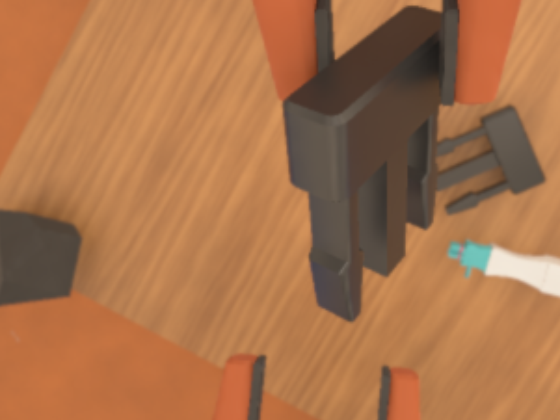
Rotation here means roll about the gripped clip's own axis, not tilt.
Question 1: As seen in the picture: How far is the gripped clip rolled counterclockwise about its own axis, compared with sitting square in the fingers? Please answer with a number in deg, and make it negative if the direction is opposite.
-31
